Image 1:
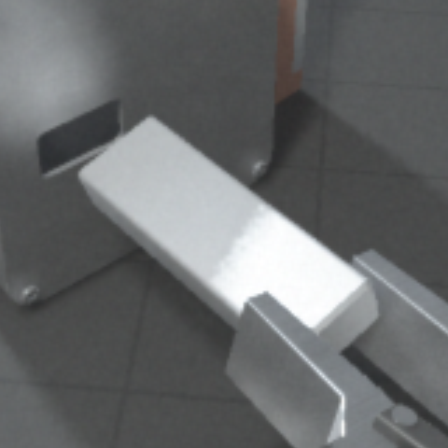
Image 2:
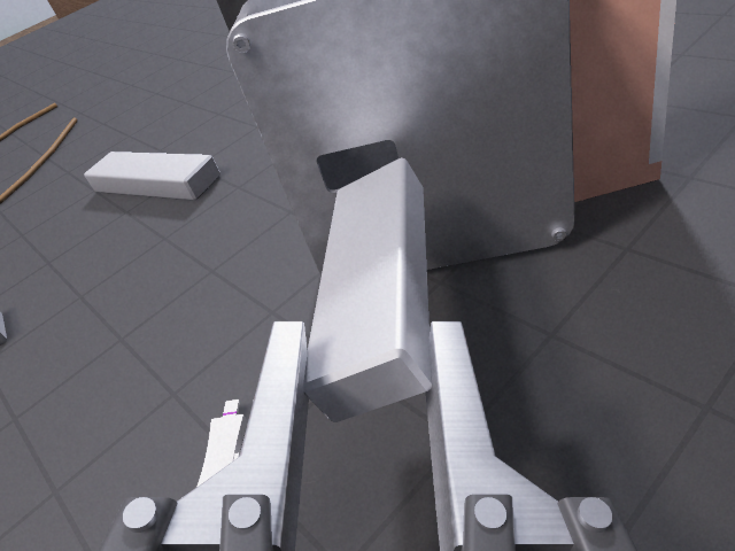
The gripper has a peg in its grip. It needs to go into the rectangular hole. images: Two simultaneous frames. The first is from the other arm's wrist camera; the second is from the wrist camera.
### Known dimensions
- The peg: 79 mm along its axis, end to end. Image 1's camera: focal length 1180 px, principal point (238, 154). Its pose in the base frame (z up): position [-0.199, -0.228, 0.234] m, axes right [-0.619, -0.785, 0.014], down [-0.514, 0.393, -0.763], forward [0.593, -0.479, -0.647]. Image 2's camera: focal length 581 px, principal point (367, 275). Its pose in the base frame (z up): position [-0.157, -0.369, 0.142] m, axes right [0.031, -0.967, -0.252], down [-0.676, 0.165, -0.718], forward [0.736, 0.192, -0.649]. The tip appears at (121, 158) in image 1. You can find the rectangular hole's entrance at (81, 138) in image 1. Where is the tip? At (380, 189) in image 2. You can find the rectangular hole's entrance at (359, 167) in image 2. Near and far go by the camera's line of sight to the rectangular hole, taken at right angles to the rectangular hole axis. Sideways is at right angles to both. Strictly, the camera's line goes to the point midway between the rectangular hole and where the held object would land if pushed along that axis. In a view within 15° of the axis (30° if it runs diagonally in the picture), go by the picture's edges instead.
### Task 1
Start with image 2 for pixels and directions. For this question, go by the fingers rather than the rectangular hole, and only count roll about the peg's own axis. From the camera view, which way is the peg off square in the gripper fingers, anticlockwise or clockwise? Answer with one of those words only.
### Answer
anticlockwise

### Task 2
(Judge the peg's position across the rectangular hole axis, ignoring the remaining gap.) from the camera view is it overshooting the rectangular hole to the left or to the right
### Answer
to the right

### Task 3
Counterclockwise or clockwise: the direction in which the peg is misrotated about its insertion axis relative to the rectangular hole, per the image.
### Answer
counterclockwise

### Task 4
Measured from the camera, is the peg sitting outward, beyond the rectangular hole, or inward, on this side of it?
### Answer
Outward

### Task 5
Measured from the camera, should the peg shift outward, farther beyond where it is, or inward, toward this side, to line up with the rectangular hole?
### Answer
Inward

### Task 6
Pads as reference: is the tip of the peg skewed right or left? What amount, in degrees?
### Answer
right, 3°

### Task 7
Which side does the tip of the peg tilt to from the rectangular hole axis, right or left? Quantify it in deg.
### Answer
right, 3°

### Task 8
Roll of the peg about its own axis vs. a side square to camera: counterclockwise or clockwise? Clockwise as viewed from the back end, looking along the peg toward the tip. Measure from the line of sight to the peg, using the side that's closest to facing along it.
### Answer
counterclockwise

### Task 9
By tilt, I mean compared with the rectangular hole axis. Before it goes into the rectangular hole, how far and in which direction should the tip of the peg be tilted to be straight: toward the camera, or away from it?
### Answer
4° toward the camera

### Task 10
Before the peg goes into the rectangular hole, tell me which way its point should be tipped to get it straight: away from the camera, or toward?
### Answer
Toward
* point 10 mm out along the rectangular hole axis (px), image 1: (105, 158)
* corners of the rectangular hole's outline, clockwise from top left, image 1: (36, 136), (121, 95), (124, 140), (41, 181)
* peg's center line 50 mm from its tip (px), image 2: (372, 296)
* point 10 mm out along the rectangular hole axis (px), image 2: (359, 185)
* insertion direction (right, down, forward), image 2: [0.00, -0.67, 0.74]
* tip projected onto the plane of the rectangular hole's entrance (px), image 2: (379, 173)
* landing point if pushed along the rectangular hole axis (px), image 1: (101, 141)
